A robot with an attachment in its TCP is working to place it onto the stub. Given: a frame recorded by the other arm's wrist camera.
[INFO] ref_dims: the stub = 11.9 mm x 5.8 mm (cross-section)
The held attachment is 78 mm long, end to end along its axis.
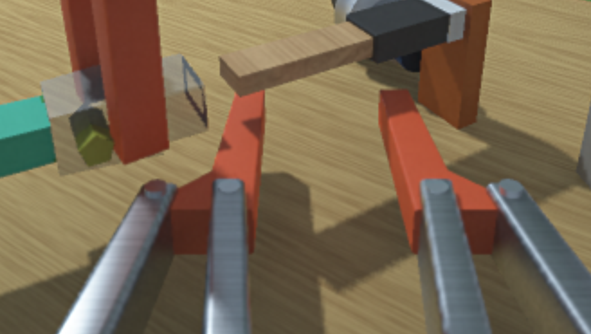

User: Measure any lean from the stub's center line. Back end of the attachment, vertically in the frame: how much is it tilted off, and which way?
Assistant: 1.9°, up
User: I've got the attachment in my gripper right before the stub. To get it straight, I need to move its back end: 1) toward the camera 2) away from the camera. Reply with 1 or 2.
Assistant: 1
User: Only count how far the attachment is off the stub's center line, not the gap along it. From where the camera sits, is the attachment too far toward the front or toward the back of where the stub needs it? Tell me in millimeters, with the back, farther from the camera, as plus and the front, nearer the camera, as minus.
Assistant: +9.2 mm
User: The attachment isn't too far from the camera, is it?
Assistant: Yes, it is.
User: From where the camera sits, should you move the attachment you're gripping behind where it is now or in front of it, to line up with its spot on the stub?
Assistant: In front
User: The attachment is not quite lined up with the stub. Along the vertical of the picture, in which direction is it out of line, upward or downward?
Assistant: Downward
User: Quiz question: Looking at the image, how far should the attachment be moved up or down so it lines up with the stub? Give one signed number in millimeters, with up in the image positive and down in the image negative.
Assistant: +1.1 mm
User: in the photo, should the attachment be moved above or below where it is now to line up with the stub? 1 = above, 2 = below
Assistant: 1
